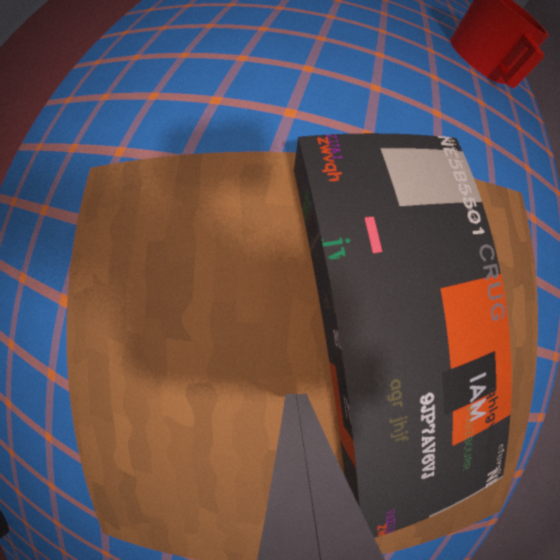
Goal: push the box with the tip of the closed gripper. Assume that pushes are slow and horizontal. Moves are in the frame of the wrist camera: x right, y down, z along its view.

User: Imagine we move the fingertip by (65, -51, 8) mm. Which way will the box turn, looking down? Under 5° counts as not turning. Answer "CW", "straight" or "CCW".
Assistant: CW

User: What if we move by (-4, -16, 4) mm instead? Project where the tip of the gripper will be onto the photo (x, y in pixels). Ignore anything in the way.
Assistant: (287, 369)

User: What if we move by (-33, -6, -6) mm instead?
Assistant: (218, 394)

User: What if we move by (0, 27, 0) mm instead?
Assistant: (294, 451)

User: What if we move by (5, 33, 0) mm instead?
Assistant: (303, 459)

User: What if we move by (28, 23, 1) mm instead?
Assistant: (351, 440)
